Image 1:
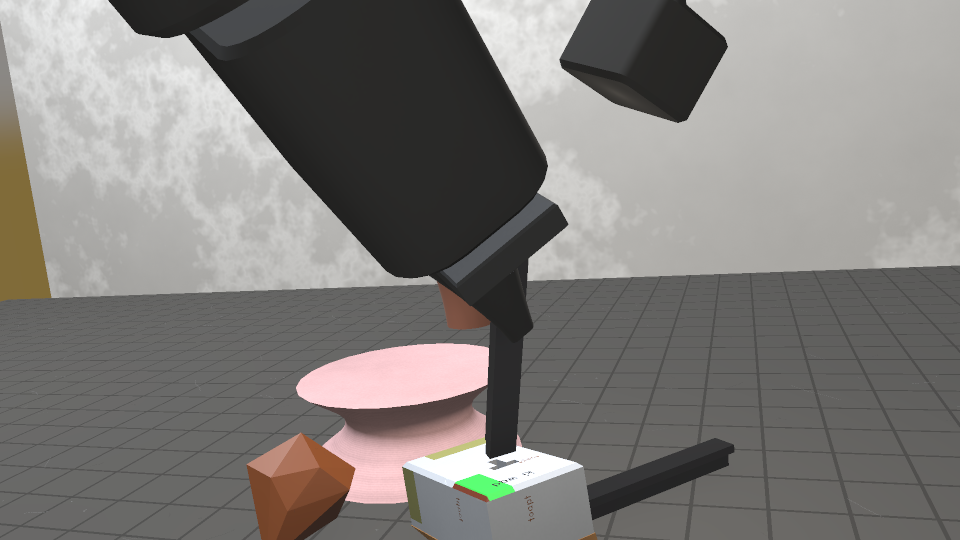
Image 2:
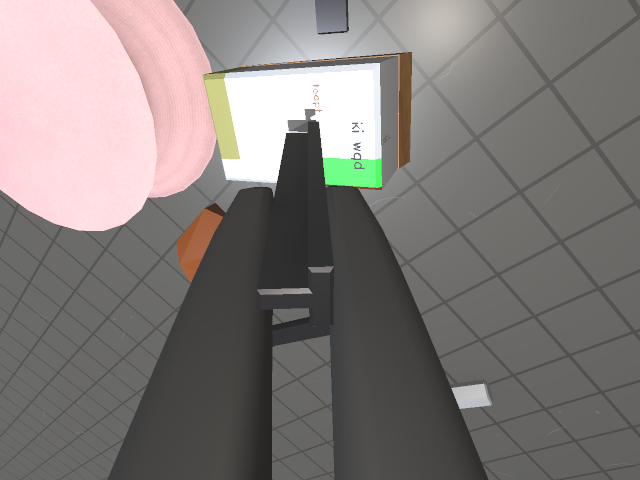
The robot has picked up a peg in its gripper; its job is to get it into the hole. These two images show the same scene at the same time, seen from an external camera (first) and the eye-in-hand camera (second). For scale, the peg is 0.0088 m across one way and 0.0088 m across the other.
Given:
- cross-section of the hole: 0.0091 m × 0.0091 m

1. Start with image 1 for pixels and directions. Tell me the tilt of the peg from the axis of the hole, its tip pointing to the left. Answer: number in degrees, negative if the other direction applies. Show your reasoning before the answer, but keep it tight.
Tip at (496, 447)
30 mm back along its center line: (500, 362)
If it were straight, that would be at (479, 350)
The difference has a component of 17.9 px to the right
At about 3.42 px/mm, that's 17.9 / 3.42 = 5.2 mm
Its rear end leans asin(5.2 / 30) = 10° that way, so its tip points to the left
Answer: 10

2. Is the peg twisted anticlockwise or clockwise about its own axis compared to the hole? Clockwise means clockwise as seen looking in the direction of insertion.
Clockwise

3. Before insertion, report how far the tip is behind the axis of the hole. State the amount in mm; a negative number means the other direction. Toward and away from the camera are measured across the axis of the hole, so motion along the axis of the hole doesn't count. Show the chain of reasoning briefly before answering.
Image 1: tip at (496, 447), hole at (499, 463)
Image 2: tip at (302, 137), hole at (302, 125)
Let g be the gap along the axis, d the offset away from image 1's camera, and s the offset to the right in image 1
s ≈ -0.2 mm
In image 1 it looks 4.6 mm out along the axis: 0.96 g + 0.29 d = 4.6
In image 2 it looks 2.8 mm across the axis (down is positive): -0.8 d - 0.6 s = 2.8
Solving: g = 5.8 mm, d = -3.4 mm
Answer: -3.4

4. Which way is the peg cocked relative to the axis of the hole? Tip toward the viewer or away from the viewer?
Away
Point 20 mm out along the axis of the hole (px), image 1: (488, 399)
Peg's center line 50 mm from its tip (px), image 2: (299, 225)
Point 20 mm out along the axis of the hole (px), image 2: (266, 145)
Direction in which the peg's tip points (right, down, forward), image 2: [-0.03, -0.51, 0.86]
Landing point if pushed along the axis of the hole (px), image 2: (311, 132)
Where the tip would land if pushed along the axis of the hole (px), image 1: (499, 466)
